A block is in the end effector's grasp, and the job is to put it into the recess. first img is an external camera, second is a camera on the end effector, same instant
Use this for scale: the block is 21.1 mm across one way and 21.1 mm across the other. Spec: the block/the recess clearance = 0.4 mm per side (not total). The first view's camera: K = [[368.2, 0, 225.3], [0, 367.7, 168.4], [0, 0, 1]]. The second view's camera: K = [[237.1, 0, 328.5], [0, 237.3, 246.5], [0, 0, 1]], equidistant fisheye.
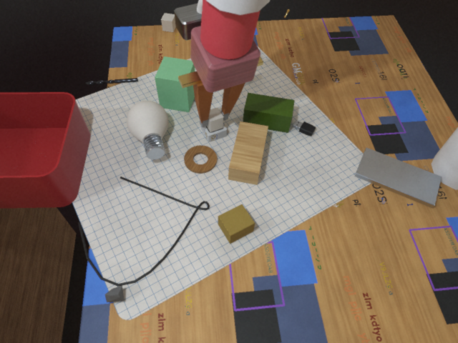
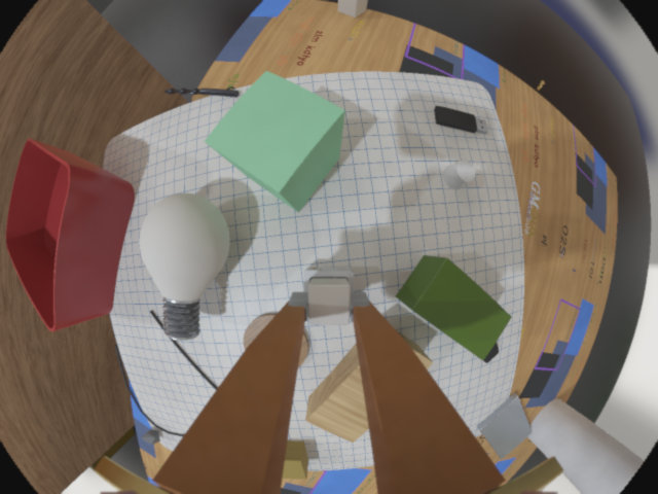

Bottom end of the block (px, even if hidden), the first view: (214, 125)
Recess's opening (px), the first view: (213, 125)
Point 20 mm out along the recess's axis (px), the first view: (213, 116)
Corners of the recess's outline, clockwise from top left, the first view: (204, 122), (217, 117), (223, 128), (209, 132)
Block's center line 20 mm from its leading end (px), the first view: (213, 115)
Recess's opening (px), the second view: (328, 295)
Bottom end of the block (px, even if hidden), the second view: (329, 295)
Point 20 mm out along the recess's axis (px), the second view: (328, 303)
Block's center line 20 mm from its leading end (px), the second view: (328, 303)
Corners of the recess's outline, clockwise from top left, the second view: (310, 277), (346, 277), (346, 312), (310, 312)
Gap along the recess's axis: 0.1 mm
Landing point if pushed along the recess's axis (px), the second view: (329, 295)
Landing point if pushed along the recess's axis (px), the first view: (214, 125)
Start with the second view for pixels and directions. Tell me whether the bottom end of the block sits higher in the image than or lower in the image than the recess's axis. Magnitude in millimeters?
Lower, 0.1 mm
